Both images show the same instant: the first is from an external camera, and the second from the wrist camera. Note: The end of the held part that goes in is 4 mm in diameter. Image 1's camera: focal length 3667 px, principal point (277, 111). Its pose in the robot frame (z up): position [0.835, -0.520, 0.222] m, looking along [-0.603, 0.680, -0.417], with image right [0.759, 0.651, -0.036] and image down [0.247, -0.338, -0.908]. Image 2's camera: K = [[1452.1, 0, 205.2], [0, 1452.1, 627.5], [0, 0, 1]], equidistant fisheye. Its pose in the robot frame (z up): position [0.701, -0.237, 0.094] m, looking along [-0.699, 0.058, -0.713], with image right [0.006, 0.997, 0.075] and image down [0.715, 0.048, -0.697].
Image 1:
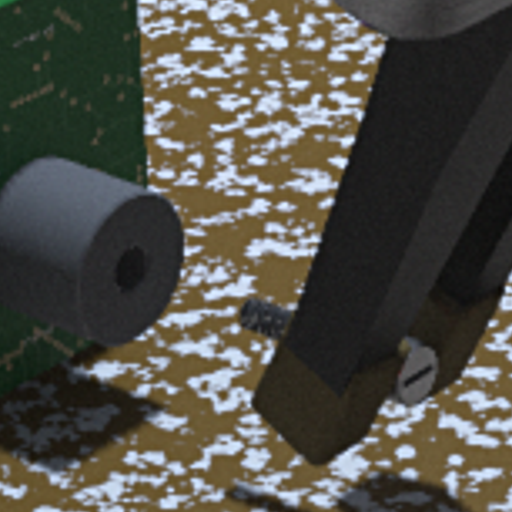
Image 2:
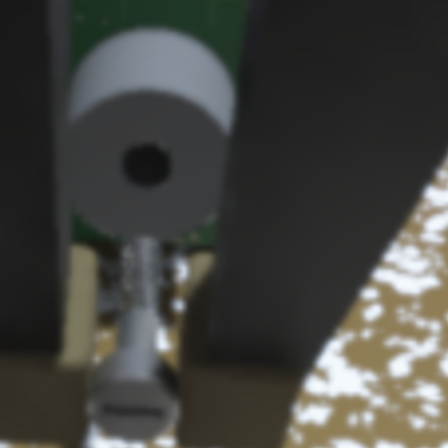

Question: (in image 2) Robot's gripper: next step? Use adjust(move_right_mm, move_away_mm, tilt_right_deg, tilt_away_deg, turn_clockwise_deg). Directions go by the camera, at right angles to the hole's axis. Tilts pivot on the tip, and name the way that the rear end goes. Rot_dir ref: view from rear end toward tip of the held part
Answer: adjust(0.0, 0.1, 0, 0, 0)
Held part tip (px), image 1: (249, 312)
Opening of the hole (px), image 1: (132, 269)
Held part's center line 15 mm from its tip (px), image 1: (347, 349)
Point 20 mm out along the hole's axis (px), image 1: (258, 316)
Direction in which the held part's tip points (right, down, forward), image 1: [-0.76, -0.25, 0.61]
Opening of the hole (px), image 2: (147, 167)
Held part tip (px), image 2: (142, 254)
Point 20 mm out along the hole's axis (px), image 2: (141, 262)
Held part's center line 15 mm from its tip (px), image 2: (137, 340)
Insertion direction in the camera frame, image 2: [-0.01, -0.72, 0.70]
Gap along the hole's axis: 18.6 mm
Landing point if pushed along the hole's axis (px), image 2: (147, 166)
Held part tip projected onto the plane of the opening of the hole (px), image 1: (132, 269)
